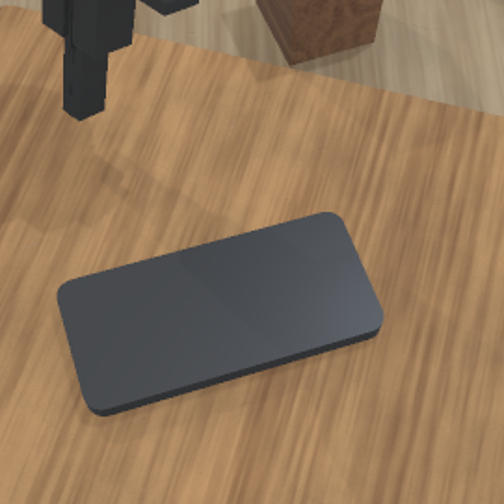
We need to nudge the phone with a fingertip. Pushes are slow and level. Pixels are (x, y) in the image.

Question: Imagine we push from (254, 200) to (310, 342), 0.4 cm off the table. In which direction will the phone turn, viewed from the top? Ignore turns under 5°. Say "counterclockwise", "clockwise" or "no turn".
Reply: clockwise
